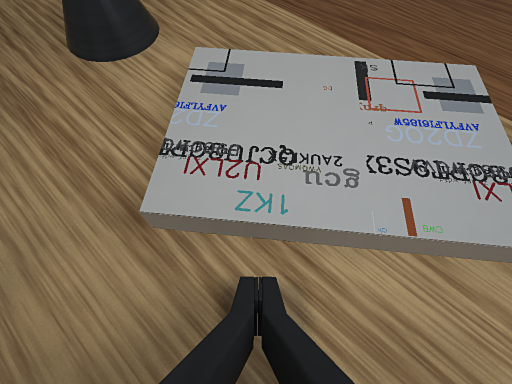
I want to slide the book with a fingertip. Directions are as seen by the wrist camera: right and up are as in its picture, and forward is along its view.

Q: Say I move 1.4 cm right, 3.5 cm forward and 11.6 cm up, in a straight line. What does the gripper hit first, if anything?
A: The book
